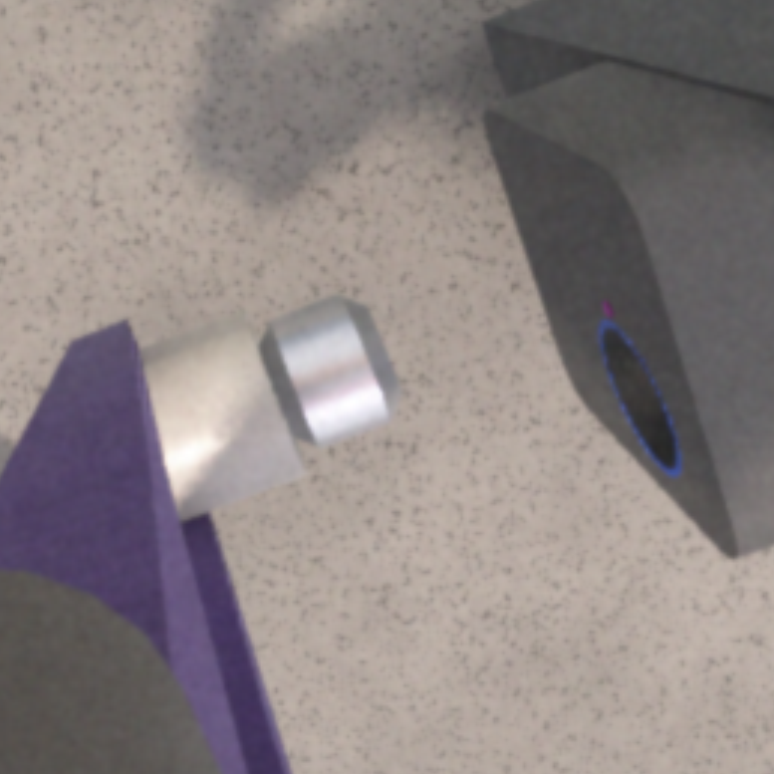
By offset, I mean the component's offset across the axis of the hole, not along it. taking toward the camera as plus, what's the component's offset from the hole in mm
-4.2 mm

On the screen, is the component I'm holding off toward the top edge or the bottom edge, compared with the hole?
top

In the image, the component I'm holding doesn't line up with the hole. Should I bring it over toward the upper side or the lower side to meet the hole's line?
lower

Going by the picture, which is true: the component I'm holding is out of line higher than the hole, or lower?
higher
